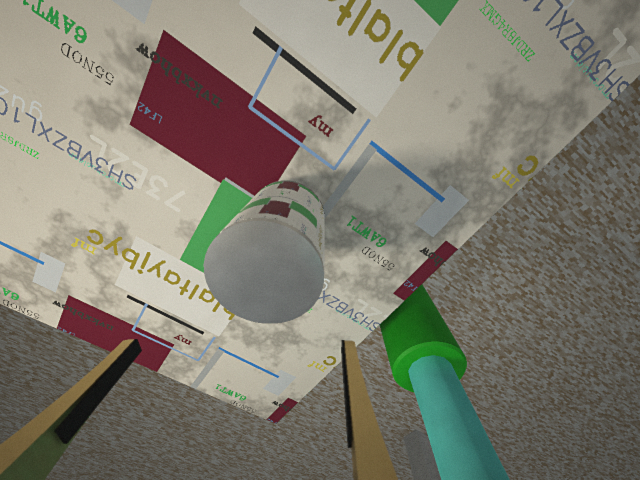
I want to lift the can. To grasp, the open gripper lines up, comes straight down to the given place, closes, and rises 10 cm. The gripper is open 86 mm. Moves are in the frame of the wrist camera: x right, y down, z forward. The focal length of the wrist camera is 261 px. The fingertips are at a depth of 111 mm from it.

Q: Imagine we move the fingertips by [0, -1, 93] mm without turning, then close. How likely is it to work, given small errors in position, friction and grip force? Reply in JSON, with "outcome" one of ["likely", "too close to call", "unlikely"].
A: {"outcome": "unlikely"}

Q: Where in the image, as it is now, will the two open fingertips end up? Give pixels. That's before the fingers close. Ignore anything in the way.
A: [221, 296] and [331, 296]
